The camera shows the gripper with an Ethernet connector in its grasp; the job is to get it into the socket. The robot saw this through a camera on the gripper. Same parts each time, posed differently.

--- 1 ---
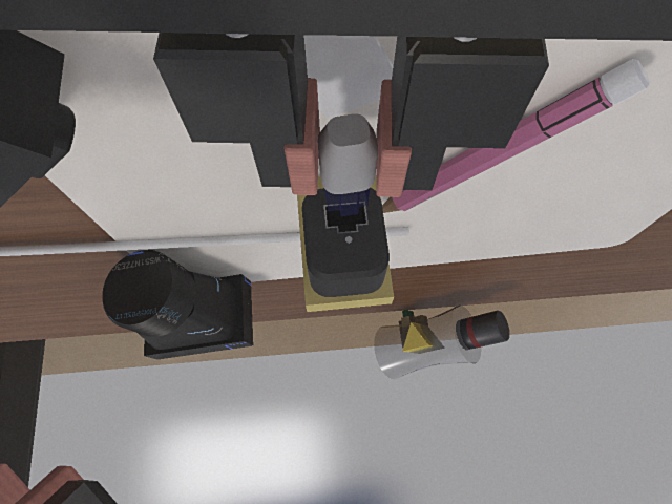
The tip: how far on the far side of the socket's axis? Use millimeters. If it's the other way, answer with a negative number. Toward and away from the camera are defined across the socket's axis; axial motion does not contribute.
0.0

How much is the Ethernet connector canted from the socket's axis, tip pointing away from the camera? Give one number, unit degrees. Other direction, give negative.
1

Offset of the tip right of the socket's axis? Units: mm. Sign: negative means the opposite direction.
0.0

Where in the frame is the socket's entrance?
(345, 214)

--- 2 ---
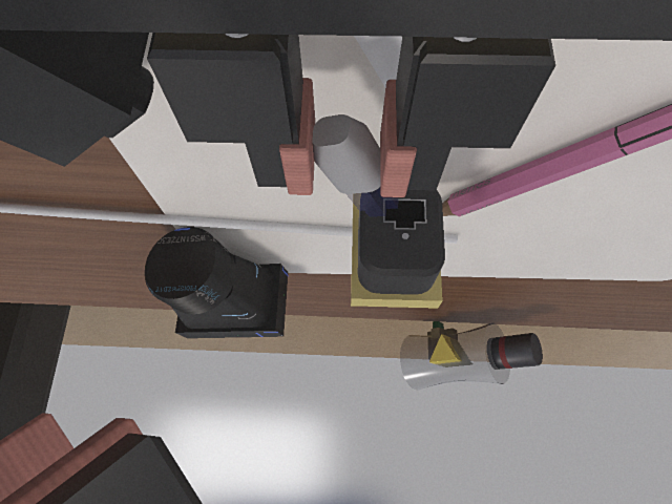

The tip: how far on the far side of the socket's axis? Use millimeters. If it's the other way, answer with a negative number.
-2.7

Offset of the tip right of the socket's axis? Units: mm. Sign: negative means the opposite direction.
-7.9

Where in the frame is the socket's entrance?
(404, 210)
